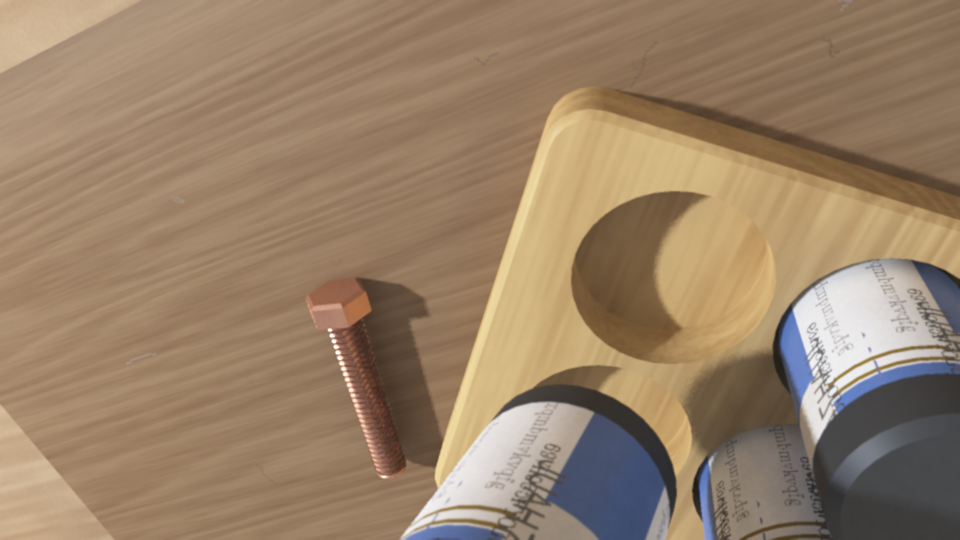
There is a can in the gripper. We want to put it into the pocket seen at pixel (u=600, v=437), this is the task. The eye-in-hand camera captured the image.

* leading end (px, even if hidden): [579, 468]
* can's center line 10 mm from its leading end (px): [563, 499]
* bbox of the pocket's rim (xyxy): [513, 365, 691, 502]
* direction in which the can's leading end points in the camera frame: [0.39, -0.33, 0.86]
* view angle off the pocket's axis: 41°
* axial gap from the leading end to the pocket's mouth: 29.9 mm
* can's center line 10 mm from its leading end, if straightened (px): [577, 508]
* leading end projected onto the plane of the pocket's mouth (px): [586, 369]
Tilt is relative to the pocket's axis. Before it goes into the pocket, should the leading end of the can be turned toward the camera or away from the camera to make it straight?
toward
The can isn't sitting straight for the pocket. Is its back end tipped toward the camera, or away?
Toward
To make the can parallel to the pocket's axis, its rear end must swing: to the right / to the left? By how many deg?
right, 14°
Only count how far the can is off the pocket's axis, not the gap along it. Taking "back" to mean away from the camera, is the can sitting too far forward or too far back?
too far forward
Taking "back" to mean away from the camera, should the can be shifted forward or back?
back
